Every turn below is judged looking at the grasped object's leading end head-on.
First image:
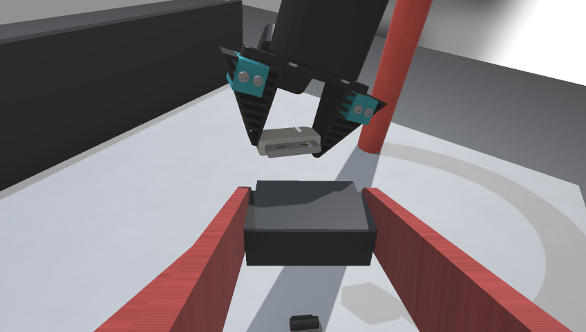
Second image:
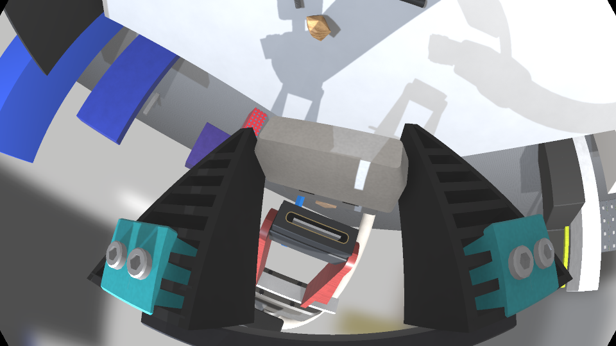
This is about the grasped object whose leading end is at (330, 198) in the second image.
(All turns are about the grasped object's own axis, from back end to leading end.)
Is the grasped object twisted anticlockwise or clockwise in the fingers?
anticlockwise

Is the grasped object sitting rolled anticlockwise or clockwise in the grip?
anticlockwise

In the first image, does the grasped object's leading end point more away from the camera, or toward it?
toward
